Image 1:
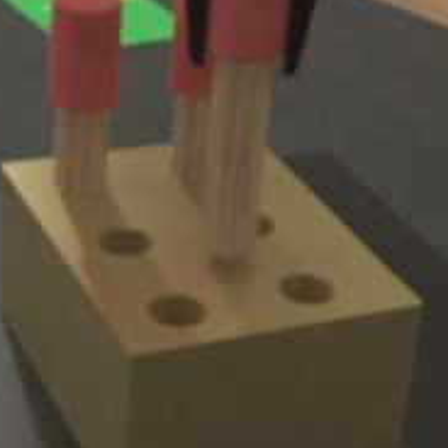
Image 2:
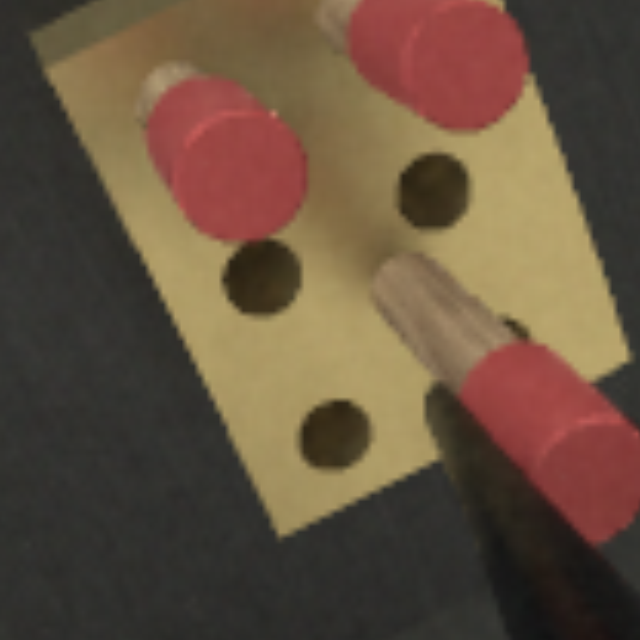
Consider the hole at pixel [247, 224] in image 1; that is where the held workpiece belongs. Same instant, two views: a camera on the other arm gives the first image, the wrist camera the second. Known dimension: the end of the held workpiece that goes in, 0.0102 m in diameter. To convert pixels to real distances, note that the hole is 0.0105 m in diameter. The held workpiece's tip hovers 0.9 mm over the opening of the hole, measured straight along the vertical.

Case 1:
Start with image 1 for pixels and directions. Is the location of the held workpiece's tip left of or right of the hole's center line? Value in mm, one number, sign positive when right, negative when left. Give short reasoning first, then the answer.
Leading end at (228, 249), hole at (247, 224)
Gap along the axis ≈ 0.9 mm
Pushed straight in, it lands at (227, 253)
Its miss has a component of 17.1 px left
Scale that way ≈ 5.34 px/mm
Offset = 17.1 / 5.34 = 3.2 mm
Final answer: -3.2

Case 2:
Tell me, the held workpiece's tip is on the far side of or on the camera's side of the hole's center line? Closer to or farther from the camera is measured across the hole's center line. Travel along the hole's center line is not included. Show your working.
Image 1: leading end at (228, 249), hole at (247, 224)
Image 2: leading end at (405, 285), hole at (434, 192)
Let g be the gap along the axis, d the offset away from image 1's camera, and s the offset to the right in image 1
s ≈ -3.2 mm
In image 1 it looks -4.9 mm out along the axis: 0.88 g + 0.47 d = -4.9
In image 2 it looks 11.8 mm across the axis (down is positive): -0.83 d - 0.56 s = 11.8
Solving: g = 0.9 mm, d = -12.1 mm
Final answer: Camera's side

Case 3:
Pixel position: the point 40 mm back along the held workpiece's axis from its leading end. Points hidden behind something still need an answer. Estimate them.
(245, 45)

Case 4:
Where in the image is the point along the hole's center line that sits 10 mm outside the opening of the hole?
(252, 177)

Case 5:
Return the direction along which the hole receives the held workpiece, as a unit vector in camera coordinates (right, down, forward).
[-0.10, 0.88, 0.46]

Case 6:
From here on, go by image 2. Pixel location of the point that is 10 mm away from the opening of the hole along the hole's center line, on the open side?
(460, 212)

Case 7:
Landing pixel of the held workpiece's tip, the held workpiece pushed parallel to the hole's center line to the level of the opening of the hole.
(403, 282)

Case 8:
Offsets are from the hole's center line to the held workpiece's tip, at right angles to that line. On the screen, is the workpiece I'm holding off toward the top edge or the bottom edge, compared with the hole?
bottom
